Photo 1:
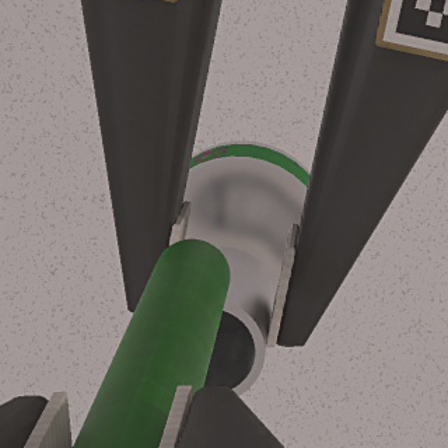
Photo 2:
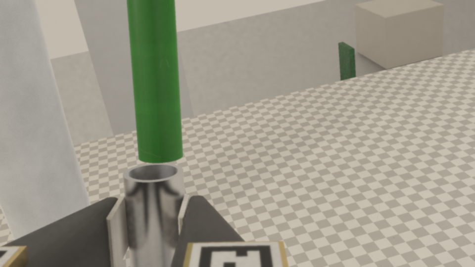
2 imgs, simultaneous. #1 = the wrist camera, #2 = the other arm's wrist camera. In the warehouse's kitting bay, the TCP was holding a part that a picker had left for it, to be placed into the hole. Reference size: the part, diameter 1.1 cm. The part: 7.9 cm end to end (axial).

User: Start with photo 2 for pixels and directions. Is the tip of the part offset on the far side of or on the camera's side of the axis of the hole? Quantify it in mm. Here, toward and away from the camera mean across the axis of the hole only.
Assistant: 14.4 mm to the camera's side
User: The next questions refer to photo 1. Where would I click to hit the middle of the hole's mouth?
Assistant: (210, 351)
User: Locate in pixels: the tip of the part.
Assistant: (192, 275)
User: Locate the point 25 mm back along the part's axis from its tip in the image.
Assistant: (173, 328)
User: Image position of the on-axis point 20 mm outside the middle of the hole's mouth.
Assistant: (198, 398)
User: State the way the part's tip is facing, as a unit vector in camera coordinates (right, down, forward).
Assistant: [0.00, -0.22, 0.98]
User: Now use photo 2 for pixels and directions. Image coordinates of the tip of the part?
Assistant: (160, 156)
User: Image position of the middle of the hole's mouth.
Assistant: (153, 172)
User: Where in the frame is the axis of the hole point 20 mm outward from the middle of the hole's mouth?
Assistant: (148, 101)
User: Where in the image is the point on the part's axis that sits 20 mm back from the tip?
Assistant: (155, 76)
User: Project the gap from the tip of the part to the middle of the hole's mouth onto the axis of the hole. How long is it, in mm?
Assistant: 8.5 mm
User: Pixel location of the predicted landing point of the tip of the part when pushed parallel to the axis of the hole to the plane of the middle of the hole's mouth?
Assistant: (163, 189)
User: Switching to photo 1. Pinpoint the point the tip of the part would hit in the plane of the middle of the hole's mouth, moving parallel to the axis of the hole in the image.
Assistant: (198, 260)
